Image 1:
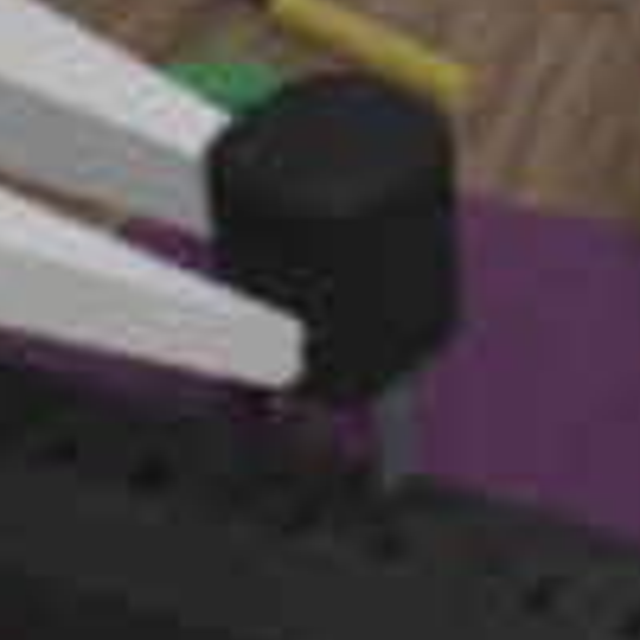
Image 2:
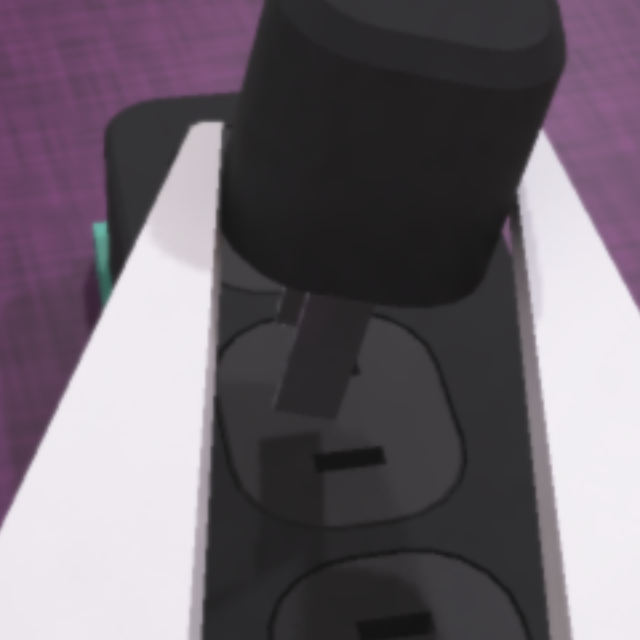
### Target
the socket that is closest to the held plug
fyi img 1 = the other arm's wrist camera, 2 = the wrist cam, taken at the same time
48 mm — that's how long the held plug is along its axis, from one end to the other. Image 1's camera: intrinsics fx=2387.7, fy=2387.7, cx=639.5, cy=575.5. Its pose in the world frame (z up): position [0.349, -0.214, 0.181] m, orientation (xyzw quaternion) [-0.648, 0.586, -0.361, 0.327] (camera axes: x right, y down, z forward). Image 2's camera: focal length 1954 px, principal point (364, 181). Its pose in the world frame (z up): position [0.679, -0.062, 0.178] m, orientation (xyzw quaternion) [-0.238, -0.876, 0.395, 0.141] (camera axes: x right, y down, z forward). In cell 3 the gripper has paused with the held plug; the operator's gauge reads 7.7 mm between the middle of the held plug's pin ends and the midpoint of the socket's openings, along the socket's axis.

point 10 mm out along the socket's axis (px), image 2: (342, 346)
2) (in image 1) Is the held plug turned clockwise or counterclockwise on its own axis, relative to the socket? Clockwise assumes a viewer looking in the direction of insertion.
clockwise
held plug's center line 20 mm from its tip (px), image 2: (351, 219)
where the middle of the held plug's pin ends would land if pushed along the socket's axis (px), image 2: (301, 419)
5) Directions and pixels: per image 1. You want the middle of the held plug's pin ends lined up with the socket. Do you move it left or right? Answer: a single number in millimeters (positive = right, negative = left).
-2
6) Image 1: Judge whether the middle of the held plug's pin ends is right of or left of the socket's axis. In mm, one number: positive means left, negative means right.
-2
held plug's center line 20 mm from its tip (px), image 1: (344, 333)
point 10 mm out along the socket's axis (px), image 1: (342, 462)
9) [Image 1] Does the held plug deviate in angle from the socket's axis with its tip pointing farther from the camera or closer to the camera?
farther
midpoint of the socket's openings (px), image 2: (337, 413)
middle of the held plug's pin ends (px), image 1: (355, 465)
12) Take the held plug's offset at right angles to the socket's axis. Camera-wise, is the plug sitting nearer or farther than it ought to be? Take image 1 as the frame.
farther
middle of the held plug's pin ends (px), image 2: (304, 368)
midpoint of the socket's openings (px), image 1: (341, 533)
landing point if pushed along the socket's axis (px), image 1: (354, 519)
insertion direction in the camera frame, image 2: [-0.06, 0.76, 0.65]
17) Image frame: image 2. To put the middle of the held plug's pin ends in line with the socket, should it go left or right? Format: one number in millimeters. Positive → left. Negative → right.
-4
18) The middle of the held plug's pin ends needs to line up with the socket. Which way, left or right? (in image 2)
right
